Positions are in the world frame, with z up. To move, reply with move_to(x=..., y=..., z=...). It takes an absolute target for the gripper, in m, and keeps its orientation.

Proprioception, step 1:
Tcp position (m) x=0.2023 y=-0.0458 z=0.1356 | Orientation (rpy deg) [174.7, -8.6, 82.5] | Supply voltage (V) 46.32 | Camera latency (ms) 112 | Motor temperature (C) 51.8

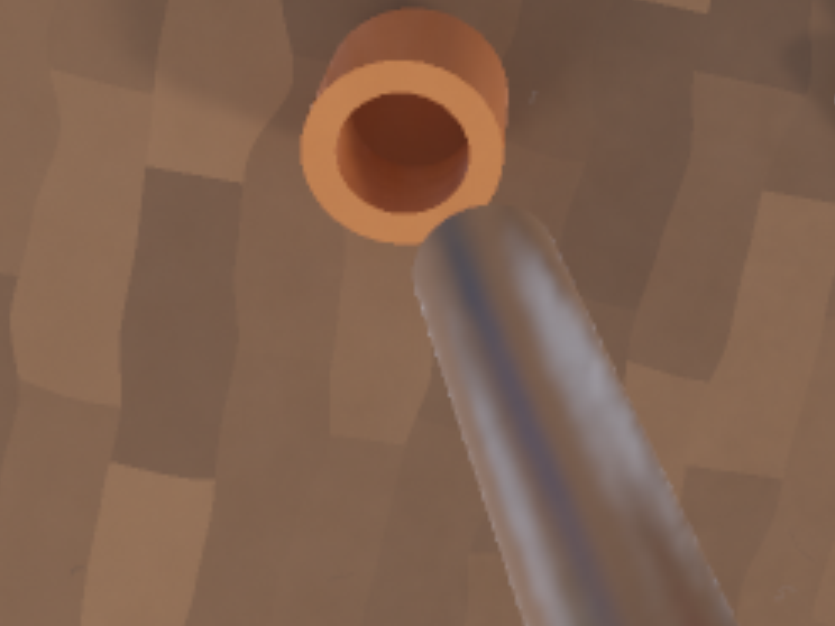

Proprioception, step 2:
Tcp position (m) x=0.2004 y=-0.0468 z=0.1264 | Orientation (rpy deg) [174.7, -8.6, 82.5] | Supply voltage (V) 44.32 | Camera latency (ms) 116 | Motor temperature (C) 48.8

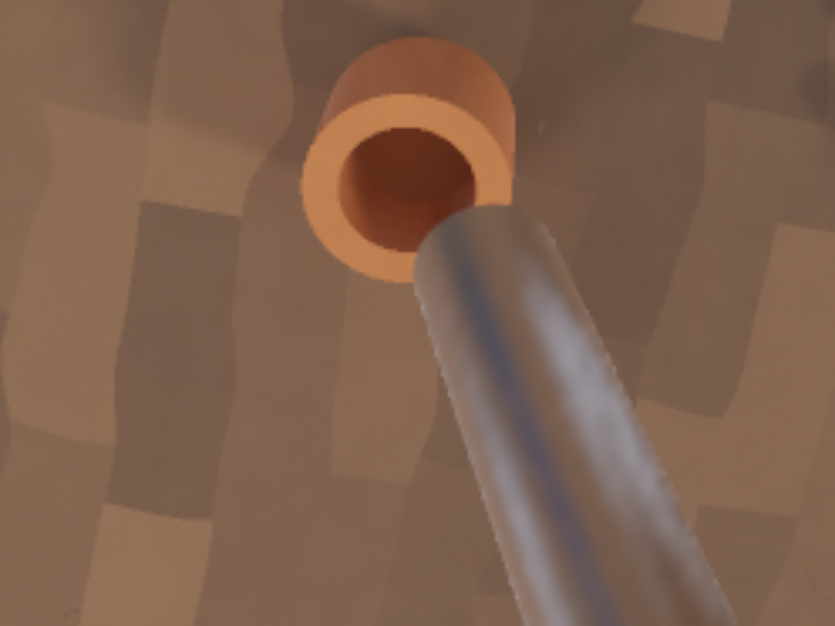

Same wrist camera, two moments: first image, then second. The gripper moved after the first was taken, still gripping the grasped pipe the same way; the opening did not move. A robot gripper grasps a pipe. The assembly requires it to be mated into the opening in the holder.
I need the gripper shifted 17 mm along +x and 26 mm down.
move_to(x=0.2174, y=-0.0468, z=0.1004)
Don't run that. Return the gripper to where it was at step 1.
move_to(x=0.2023, y=-0.0458, z=0.1356)
